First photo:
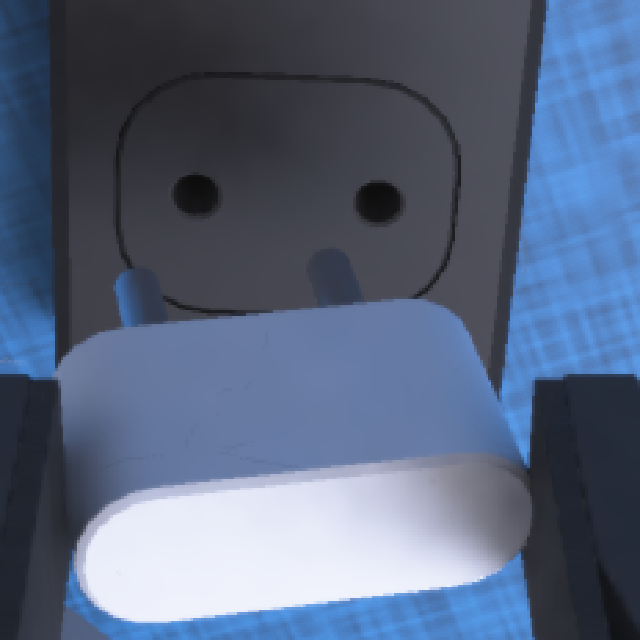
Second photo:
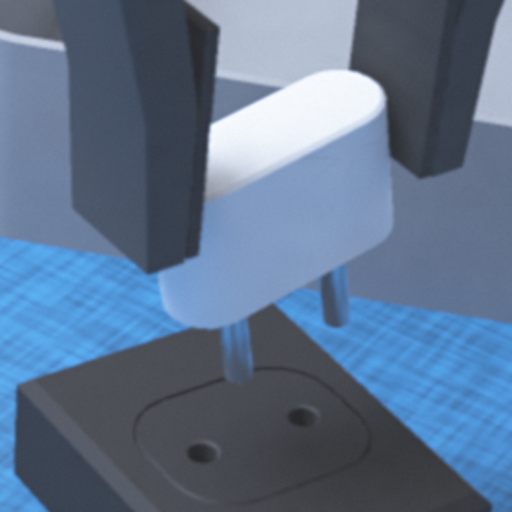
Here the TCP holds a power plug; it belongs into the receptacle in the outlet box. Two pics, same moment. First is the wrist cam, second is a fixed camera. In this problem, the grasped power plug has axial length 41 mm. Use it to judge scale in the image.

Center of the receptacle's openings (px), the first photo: [286, 200]
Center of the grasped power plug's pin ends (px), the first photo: [232, 273]
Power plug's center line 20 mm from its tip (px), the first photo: [267, 393]
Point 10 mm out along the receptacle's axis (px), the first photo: [286, 249]
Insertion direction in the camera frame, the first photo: [0.00, -0.57, 0.82]
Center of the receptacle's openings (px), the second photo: [253, 433]
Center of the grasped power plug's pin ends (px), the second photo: [288, 348]
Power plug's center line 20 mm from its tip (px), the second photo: [278, 247]
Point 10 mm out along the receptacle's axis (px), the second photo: [258, 383]
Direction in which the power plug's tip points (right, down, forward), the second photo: [0.03, 0.74, 0.68]
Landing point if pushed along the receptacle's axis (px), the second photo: [280, 422]
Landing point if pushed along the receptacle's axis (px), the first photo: [235, 199]

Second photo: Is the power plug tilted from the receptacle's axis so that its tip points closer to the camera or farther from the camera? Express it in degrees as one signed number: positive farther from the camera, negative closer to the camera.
5

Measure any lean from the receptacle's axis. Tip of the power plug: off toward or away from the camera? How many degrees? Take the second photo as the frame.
Away, 5°

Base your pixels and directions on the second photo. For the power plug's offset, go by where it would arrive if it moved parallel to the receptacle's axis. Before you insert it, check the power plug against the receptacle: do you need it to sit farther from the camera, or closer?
Closer

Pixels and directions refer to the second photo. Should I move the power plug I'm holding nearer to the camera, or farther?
I should move it nearer.

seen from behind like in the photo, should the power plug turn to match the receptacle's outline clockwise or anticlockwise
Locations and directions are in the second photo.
clockwise

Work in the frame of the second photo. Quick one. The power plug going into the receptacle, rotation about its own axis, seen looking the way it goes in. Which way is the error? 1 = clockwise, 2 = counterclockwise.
2

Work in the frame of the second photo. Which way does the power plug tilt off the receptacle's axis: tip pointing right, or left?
Right

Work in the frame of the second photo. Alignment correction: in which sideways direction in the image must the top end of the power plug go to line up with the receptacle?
Right
